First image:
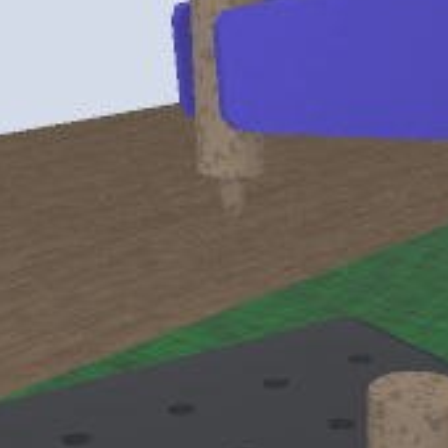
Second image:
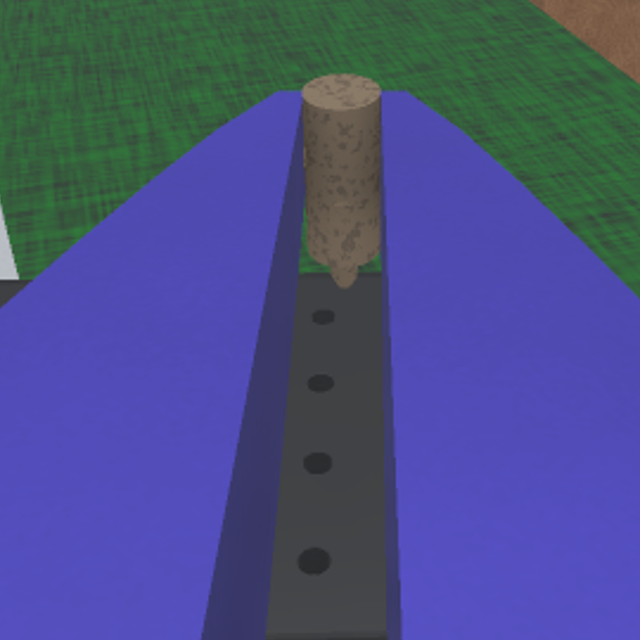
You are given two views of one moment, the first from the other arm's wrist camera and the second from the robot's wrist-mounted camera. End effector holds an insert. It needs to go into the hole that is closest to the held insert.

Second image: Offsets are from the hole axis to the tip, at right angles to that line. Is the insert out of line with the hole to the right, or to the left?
right

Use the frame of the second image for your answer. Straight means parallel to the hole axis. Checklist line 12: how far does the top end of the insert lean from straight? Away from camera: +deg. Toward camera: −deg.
-2°

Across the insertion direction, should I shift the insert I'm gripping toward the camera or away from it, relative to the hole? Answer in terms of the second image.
I should shift it toward the camera.

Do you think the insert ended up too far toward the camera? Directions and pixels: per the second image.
No
